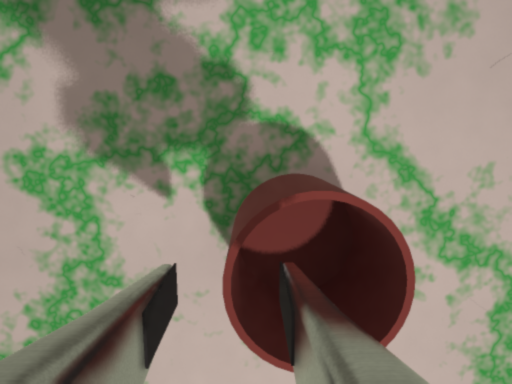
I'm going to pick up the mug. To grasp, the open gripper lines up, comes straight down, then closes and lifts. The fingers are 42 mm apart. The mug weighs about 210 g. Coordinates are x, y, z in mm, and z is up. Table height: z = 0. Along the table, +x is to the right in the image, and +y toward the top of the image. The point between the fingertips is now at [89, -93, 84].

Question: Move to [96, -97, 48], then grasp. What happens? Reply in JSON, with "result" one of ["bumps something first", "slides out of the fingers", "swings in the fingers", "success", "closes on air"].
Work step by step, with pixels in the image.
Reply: Open fingertips: [206, 262] and [287, 261]
Their height above the table: 48 mm
Way in: clear.
The fingers overlap it by 34 mm from their tips.
Width at the pads: 4 mm
Once gripped, the pads press on it about 5° from head-on.
Weight: about 210 g
Center of mass: [308, 259], 42 mm horizontally from the middle of where it's gripped
The pads can hold that.
Answer: {"result": "success"}

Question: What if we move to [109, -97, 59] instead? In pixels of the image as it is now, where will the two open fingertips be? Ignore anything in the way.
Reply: [230, 271] and [317, 270]

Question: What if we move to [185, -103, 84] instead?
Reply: [409, 305] and [508, 303]
